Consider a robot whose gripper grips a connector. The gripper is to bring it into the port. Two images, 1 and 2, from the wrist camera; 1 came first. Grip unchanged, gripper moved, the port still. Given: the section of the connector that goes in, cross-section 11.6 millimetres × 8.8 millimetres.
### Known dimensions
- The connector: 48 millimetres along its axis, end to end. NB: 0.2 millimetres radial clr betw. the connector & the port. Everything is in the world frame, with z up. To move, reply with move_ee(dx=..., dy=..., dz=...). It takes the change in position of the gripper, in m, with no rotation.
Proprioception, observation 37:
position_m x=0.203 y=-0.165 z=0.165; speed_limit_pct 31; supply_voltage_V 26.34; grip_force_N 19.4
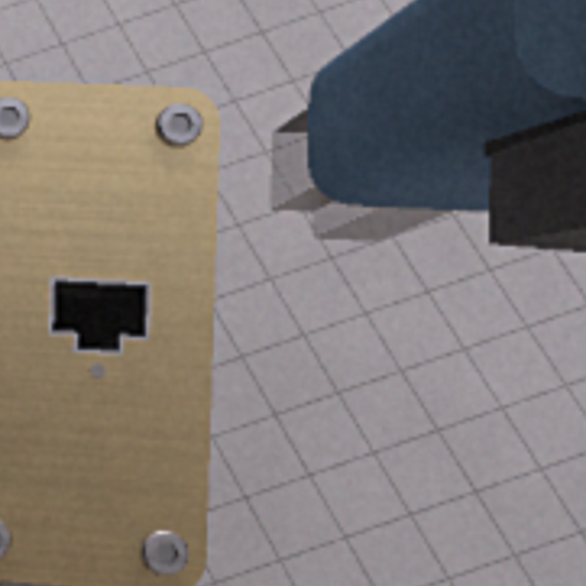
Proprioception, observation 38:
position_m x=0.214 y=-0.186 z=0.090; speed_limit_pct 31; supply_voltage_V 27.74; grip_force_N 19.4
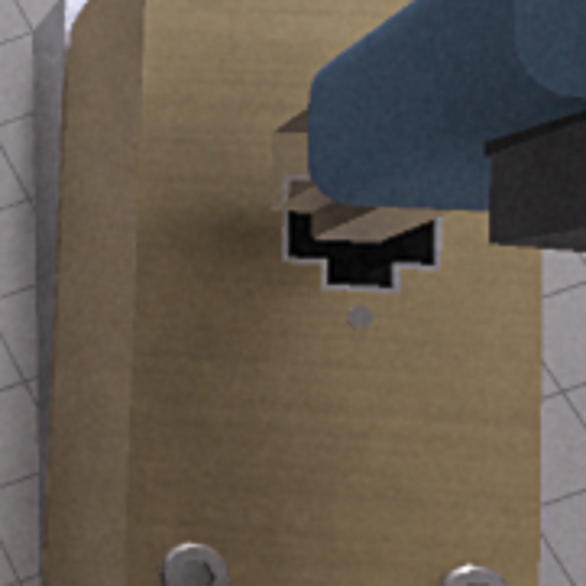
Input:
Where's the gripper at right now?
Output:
x=0.214 y=-0.186 z=0.090
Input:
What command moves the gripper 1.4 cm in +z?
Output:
move_ee(dx=0.000, dy=0.000, dz=0.014)
